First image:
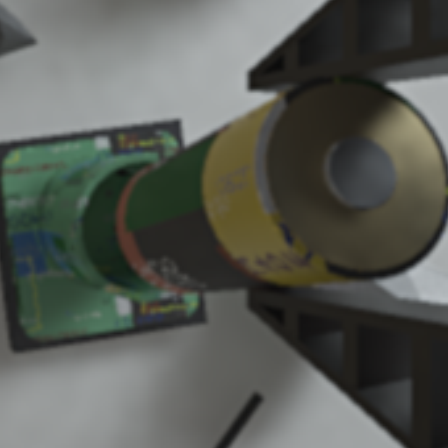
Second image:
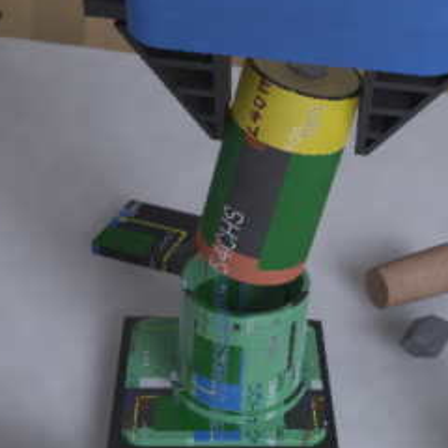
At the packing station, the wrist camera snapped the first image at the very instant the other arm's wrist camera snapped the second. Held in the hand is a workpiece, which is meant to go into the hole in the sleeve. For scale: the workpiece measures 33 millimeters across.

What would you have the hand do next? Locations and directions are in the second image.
Tilt the workpiece's rear end 11° left, pivoting on its tip. Move the workpiece 0.8 mm left and 4.0 mm farther from the camera. Then push it straight in.
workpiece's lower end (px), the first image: (181, 225)
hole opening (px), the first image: (146, 227)
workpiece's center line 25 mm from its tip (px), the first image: (235, 210)
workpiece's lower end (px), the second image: (250, 249)
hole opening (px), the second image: (246, 278)
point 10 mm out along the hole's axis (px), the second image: (248, 250)
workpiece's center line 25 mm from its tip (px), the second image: (272, 179)
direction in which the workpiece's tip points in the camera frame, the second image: [-0.28, 0.85, 0.44]
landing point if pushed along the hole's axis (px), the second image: (248, 286)
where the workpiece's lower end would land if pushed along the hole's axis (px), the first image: (160, 223)
